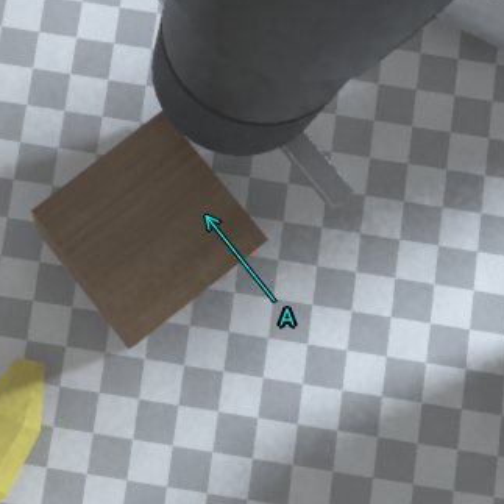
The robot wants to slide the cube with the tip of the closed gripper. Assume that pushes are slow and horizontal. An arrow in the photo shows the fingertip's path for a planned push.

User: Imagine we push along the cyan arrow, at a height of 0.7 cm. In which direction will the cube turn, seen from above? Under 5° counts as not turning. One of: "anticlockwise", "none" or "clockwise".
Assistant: anticlockwise
